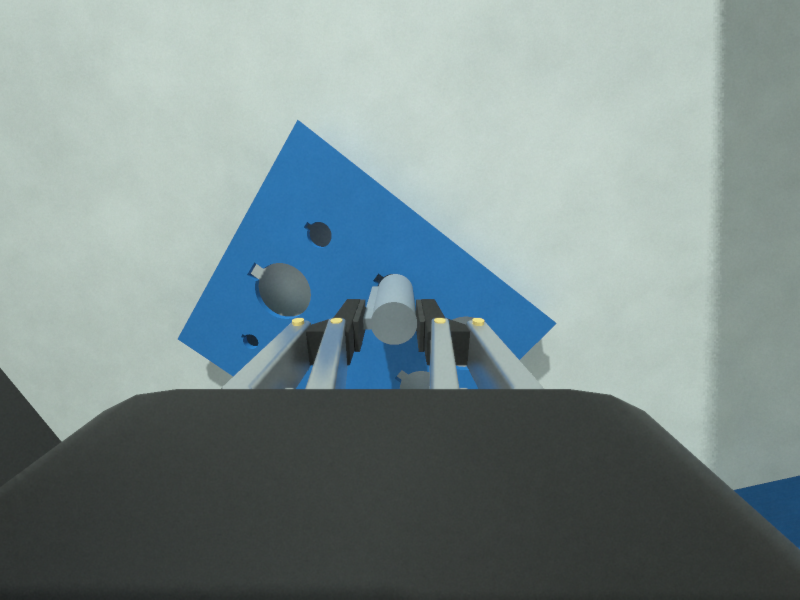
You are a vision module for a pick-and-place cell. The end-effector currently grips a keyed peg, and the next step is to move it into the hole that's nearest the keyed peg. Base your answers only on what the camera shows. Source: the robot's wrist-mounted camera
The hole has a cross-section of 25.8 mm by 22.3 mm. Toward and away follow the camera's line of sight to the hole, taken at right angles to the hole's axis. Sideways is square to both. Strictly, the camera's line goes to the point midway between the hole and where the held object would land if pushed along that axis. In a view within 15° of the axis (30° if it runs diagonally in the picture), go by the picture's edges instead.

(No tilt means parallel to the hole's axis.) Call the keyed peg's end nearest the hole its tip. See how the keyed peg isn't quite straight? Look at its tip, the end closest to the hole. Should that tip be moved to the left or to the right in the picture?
Right
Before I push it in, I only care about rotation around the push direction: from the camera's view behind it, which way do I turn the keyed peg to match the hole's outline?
Clockwise
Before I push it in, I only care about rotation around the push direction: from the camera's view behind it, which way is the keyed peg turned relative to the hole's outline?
Counterclockwise
